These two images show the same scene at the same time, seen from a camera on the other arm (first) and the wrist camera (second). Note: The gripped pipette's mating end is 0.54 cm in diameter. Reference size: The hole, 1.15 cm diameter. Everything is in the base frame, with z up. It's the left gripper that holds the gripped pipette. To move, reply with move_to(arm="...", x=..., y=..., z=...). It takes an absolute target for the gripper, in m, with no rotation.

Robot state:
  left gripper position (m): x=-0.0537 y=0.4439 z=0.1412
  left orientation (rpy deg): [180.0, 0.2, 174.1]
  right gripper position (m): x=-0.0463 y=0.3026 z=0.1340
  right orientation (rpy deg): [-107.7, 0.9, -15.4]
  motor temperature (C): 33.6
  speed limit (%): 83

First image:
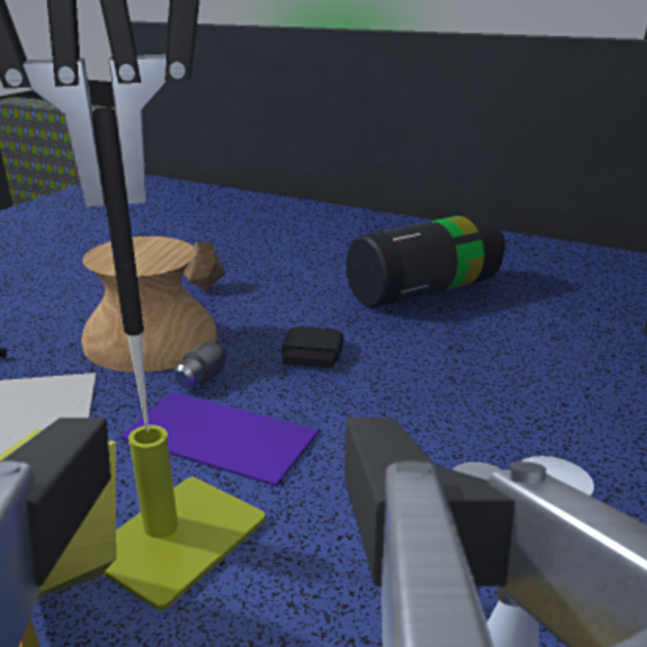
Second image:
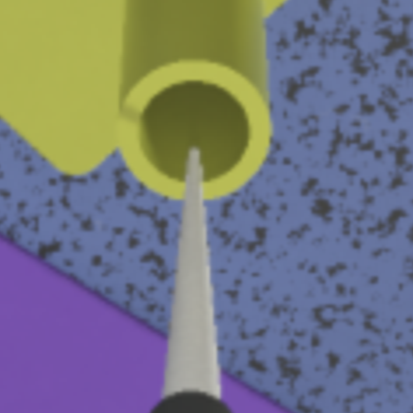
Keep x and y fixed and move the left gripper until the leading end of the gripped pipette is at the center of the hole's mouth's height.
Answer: move_to(arm="left", x=-0.0537, y=0.4439, z=0.1398)
